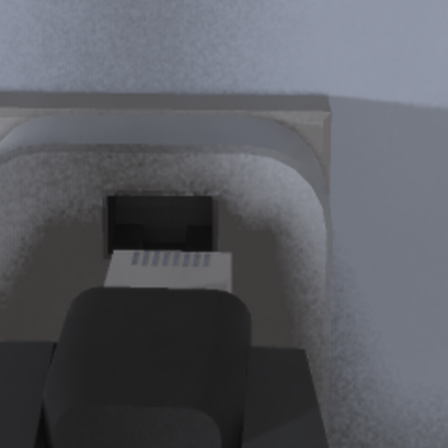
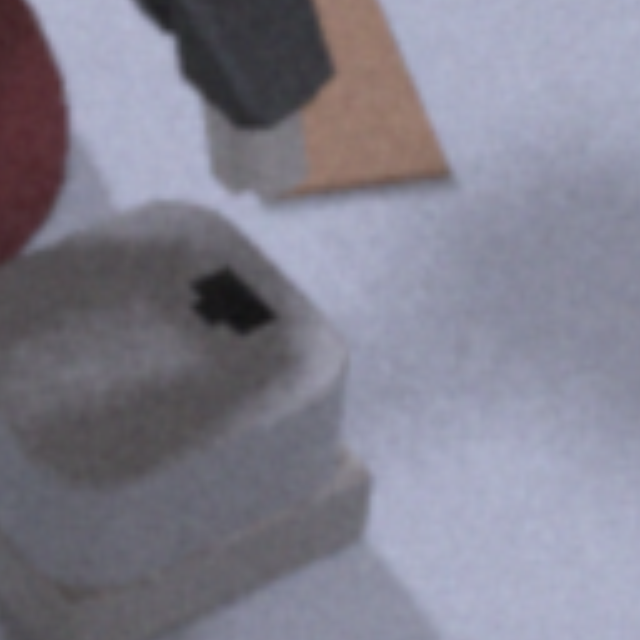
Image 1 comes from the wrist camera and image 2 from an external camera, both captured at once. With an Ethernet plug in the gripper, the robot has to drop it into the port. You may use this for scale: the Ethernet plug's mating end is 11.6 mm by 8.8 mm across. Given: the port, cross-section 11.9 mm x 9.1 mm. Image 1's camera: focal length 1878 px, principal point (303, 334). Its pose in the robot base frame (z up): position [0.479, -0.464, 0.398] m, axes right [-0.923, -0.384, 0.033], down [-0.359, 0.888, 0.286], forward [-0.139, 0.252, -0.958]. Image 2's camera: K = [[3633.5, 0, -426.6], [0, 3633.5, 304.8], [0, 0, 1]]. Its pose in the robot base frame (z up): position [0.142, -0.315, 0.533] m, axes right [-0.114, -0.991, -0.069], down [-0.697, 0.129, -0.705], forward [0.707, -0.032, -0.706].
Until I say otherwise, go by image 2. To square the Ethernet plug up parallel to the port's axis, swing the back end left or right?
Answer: Right
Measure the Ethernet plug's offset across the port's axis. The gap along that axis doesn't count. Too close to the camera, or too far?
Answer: Too close.
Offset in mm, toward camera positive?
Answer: 1.5 mm
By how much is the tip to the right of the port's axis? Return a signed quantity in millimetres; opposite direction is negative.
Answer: 1.8
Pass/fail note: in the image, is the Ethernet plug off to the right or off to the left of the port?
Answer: Off to the right
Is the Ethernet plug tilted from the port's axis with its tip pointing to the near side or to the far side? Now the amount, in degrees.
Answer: Far side, 3°
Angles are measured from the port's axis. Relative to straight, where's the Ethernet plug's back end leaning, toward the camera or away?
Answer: It's leaning toward the camera.
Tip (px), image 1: (173, 281)
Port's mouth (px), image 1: (160, 225)
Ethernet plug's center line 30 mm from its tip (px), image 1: (145, 422)
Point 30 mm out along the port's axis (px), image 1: (148, 297)
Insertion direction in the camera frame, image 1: [-0.03, -0.29, 0.96]
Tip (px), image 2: (259, 167)
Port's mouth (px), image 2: (233, 301)
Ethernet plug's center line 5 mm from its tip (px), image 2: (255, 139)
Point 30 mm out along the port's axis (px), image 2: (248, 132)
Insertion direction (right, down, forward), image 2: [0.07, 0.70, 0.71]
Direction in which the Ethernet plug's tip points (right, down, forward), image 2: [0.22, 0.67, 0.71]
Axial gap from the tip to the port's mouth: 25.5 mm
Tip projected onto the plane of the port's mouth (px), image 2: (246, 310)
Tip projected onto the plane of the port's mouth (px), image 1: (180, 222)
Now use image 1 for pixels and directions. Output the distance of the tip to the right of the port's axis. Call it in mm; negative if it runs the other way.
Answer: 2.3
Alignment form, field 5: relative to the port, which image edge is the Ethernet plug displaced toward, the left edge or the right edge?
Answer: Right edge
